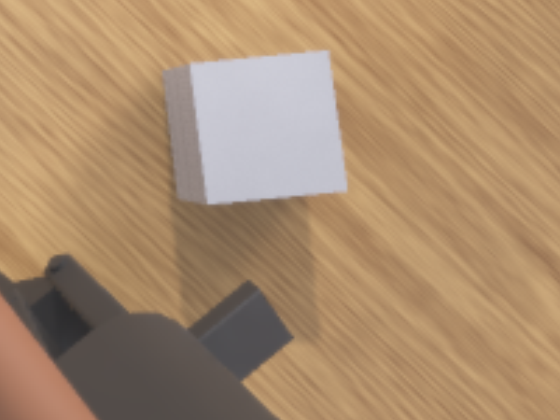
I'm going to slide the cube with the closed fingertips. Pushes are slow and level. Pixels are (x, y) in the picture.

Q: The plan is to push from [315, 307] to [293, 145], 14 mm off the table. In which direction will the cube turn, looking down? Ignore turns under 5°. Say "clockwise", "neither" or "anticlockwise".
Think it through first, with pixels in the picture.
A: In the picture, it goes mostly up.
The center of mass is at [250, 127]. Projected to the push's height, it's at [245, 127].
The push's line passes right of the center of mass.
Pushing up, right of the center of mass, turns it counterclockwise.
Answer: anticlockwise
